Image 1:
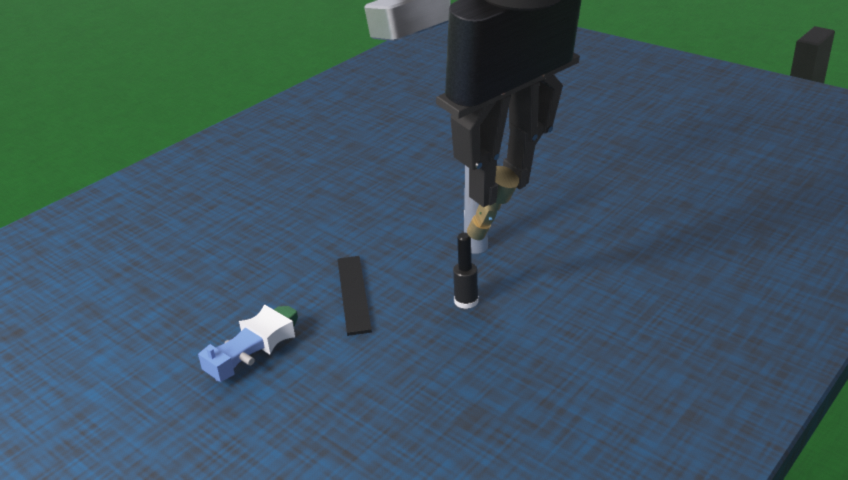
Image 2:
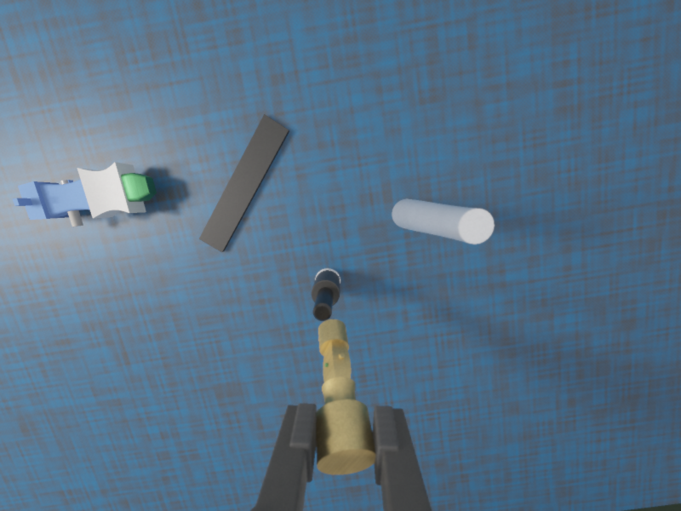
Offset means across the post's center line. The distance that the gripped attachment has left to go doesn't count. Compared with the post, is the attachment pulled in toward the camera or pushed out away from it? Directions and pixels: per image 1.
Pulled in
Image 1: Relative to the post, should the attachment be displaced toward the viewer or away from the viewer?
Away from the viewer
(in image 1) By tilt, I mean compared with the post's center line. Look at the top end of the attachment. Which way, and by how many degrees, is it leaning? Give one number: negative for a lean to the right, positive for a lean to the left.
-20°
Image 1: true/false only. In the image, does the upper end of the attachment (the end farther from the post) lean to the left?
false
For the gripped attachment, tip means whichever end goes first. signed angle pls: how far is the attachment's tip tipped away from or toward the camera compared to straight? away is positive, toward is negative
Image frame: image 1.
+13°
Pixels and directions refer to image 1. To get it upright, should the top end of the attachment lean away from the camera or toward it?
away
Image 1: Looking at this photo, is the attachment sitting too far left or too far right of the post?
It's sitting too far right.
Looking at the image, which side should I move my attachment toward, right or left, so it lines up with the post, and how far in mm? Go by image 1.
Left, 8.6 mm
